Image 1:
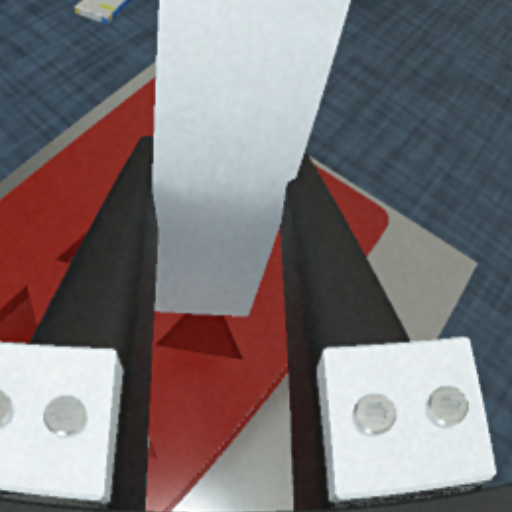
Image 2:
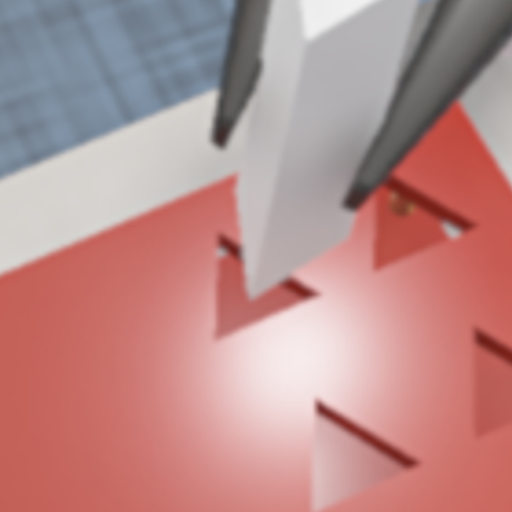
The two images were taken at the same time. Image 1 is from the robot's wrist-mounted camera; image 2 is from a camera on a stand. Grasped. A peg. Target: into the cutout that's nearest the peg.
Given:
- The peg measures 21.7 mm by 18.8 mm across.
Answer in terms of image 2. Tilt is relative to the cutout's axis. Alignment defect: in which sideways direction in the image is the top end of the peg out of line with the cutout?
Left
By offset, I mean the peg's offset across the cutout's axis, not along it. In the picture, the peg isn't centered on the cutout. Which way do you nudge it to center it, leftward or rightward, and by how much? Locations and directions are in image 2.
Leftward, 2.0 mm
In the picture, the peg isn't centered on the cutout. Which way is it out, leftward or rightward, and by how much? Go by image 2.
Rightward, 2.0 mm
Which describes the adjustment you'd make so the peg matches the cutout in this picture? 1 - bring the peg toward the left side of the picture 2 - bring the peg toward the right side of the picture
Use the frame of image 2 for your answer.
1
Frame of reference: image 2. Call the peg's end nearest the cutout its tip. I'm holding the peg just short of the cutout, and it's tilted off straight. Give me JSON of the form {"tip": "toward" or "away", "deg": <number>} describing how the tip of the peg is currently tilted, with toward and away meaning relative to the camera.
{"tip": "away", "deg": 2}
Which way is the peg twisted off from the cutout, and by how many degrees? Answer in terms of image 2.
Counterclockwise, 8°
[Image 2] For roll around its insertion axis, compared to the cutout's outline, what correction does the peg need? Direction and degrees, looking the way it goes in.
Clockwise 8°
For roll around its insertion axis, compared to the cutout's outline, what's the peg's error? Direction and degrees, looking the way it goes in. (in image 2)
Counterclockwise 8°
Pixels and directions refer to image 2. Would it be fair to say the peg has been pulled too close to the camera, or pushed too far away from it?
pulled
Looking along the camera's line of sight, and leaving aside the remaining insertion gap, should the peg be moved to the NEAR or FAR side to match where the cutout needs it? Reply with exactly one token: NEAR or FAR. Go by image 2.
FAR
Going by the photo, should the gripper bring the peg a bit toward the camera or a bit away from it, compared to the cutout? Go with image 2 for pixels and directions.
A bit away from the camera, 1.1 mm.
